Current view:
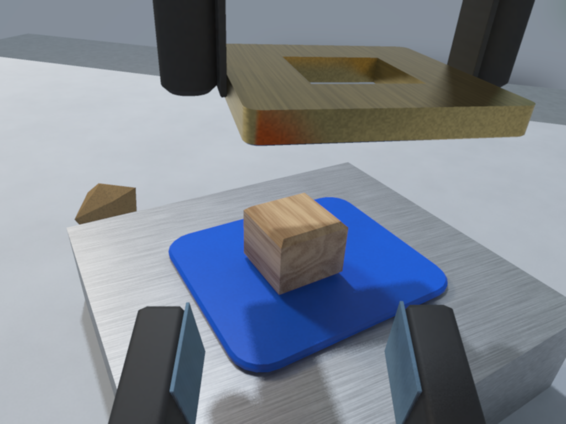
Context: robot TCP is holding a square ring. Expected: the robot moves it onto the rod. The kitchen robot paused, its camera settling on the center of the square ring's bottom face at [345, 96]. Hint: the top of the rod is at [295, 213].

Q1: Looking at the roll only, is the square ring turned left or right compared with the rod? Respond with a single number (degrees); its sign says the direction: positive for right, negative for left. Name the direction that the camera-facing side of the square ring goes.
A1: -17
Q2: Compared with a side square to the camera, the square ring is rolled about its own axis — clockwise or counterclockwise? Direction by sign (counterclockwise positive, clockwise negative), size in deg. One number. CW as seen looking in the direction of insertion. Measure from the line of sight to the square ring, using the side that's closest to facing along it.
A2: 22
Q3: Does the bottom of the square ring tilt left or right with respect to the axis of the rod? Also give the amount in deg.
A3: 1 degree left
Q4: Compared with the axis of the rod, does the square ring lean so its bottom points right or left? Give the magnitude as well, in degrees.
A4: 1 degree left
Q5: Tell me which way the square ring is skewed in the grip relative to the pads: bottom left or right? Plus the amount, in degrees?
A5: 1 degree left
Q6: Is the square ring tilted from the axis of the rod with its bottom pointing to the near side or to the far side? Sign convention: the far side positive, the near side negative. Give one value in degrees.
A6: -1
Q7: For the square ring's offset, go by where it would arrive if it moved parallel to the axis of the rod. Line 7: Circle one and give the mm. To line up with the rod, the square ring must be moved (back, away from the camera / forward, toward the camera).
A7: Back, away from the camera, 16 mm
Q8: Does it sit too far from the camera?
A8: No.
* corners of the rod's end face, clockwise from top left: [250, 206], [304, 192], [340, 221], [283, 239]
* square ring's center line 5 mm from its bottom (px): [347, 76]
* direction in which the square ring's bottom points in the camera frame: [-0.06, 0.86, 0.51]
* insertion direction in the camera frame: [-0.04, 0.85, 0.52]
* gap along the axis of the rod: 45 mm
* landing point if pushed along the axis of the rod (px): [328, 244]
